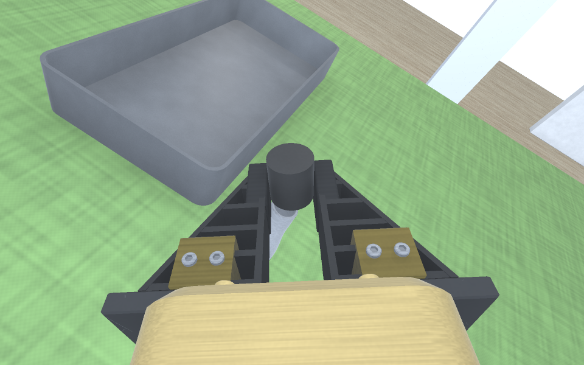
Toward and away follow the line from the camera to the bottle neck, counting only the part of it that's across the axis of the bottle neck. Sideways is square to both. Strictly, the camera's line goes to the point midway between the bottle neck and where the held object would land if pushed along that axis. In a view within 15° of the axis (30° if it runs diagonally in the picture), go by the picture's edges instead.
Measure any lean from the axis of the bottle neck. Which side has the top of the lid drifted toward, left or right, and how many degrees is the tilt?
Left, 23.5°
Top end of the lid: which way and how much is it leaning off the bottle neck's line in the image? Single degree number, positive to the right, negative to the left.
-23.5°
